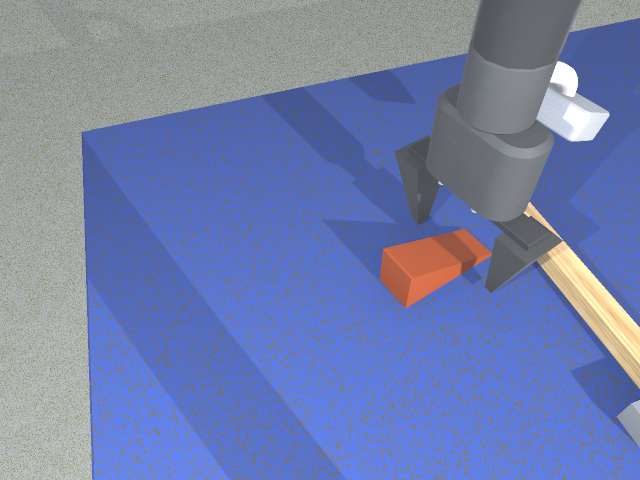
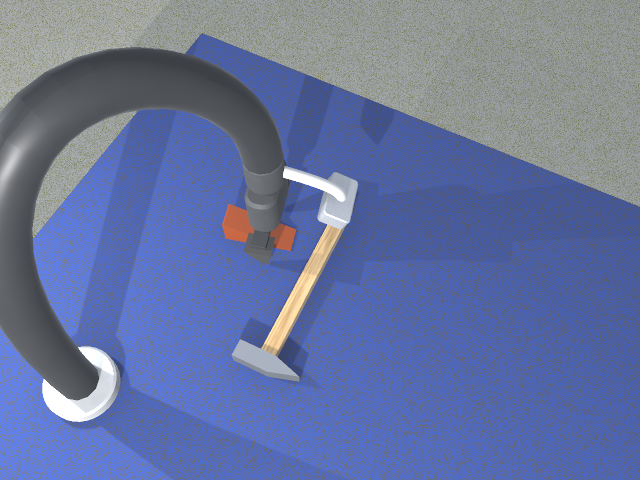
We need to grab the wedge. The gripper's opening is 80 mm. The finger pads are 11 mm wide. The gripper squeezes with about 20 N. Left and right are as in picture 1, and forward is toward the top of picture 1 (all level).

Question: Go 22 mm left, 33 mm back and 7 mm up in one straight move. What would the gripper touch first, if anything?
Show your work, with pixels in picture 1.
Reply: Path of the gripper's tip: [454, 252] to [435, 279]
Height above the table: 8 mm to 15 mm
Nothing is in the way.
Answer: Nothing
